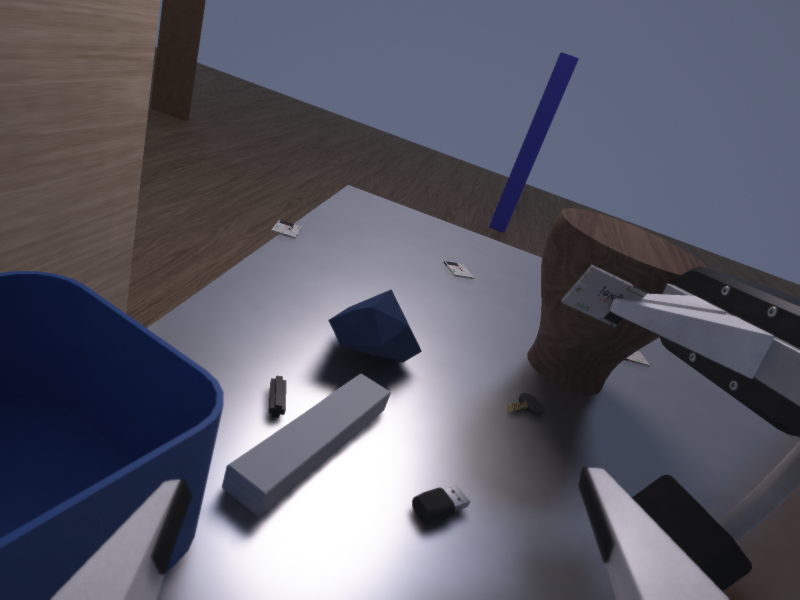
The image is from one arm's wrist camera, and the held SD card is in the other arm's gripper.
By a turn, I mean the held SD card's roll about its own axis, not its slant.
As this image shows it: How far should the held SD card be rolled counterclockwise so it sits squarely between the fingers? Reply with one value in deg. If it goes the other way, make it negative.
22
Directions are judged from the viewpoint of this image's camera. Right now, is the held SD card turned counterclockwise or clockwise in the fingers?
Clockwise
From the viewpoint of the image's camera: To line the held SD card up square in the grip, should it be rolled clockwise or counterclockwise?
Counterclockwise
